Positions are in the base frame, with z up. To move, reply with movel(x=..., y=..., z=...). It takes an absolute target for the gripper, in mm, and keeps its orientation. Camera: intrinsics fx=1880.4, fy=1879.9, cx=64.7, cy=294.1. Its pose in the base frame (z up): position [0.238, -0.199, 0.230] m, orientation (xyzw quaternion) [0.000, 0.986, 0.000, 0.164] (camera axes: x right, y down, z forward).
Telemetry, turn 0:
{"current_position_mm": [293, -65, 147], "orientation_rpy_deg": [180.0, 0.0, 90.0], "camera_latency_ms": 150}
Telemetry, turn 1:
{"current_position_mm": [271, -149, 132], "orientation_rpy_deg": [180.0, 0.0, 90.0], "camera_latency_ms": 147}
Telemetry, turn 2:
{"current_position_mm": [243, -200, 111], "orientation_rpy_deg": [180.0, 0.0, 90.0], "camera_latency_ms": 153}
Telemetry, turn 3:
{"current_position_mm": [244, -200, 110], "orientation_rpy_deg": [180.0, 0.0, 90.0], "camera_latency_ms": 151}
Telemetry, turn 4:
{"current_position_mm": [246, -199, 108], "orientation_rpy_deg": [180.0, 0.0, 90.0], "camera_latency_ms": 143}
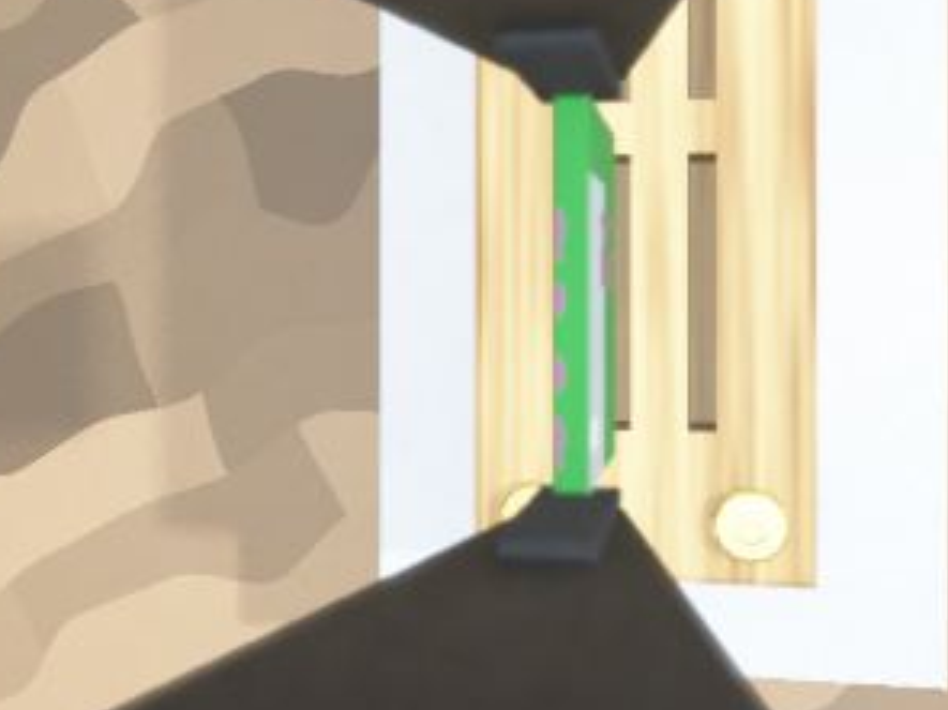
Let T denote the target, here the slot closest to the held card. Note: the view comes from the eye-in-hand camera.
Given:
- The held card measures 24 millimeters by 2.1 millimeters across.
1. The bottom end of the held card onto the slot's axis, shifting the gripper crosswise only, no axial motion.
movel(x=246, y=-199, z=108)
